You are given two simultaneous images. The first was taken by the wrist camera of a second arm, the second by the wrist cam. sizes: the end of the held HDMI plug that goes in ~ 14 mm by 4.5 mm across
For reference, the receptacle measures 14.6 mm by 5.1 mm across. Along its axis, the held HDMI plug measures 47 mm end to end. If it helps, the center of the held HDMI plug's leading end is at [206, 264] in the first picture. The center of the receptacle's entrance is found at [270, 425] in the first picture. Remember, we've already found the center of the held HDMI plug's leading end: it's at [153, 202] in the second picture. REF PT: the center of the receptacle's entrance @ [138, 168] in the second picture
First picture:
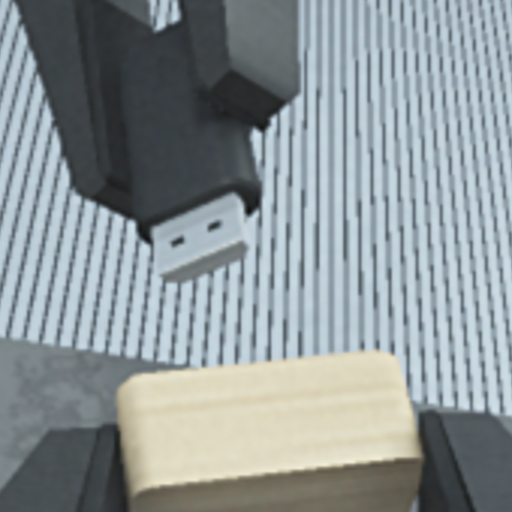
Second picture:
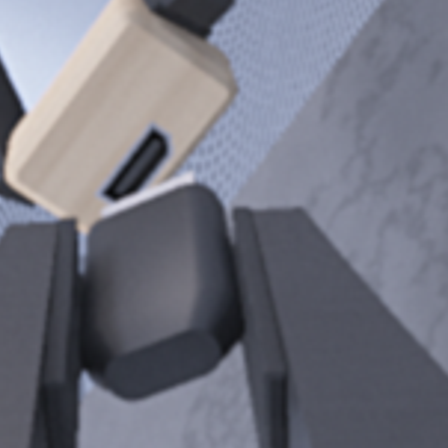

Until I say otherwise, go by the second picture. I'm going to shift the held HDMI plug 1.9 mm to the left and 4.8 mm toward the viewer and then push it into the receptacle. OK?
No. That move goes the wrong way. Twist the held HDMI plug 29 degrees anticlockwise, as seen from its rear end. Move the held HDMI plug 1.9 mm to the left and 4.8 mm away from the viewer. Then push it straight in.
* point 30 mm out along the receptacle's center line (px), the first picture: [235, 255]
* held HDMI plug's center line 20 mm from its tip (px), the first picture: [190, 162]
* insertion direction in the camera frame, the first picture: [0.16, 0.85, -0.50]
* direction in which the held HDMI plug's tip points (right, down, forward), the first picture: [0.13, 0.86, -0.50]
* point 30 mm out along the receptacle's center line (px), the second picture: [144, 241]
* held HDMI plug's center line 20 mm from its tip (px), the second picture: [157, 262]
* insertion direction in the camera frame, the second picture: [0.03, -0.40, 0.92]
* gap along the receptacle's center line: 27.4 mm
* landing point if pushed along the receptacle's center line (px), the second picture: [147, 140]
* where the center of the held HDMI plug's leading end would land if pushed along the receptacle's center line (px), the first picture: [236, 422]
